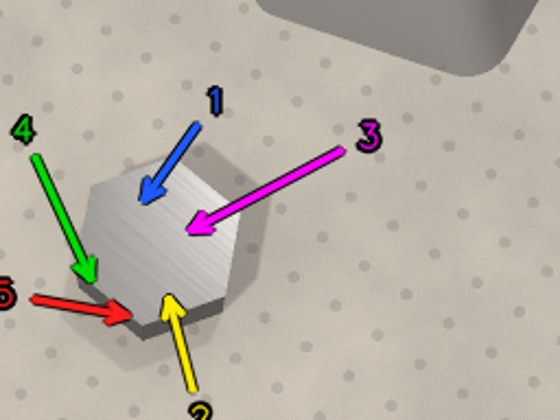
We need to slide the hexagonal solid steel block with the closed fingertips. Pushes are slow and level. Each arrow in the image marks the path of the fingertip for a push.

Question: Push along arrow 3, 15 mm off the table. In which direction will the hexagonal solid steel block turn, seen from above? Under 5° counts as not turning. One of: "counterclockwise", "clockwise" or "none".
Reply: none

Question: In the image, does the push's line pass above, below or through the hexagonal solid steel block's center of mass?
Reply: Through it

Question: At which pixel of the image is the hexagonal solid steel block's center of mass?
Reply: (157, 250)

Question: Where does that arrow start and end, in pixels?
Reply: From (341, 150) to (191, 230)
